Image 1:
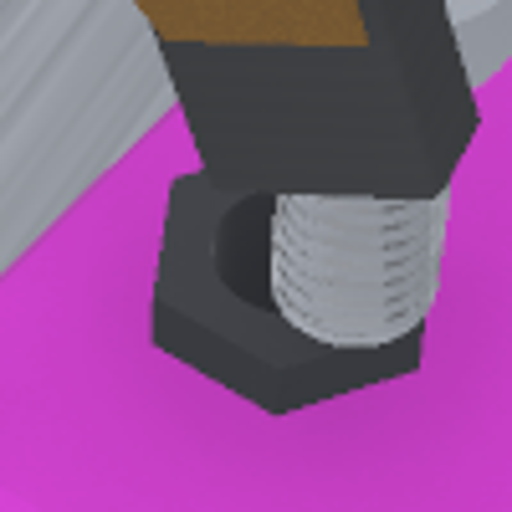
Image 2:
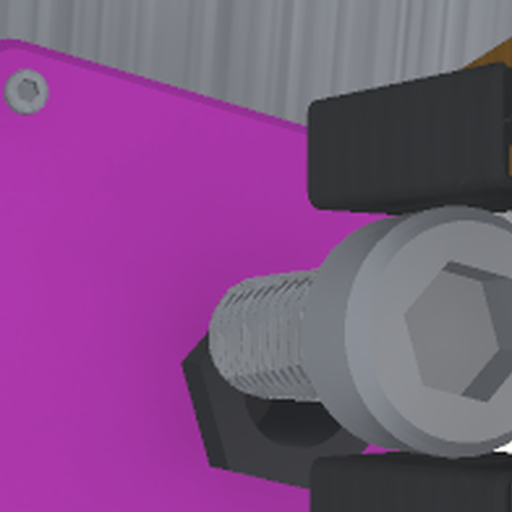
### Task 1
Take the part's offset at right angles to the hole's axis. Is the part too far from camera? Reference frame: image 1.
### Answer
No
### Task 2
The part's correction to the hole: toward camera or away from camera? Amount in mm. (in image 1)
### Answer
Away from camera, 7 mm.
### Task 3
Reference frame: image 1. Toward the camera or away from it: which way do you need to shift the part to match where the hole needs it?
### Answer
Away
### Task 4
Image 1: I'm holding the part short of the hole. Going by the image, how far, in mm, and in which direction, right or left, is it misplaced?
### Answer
4 mm, right
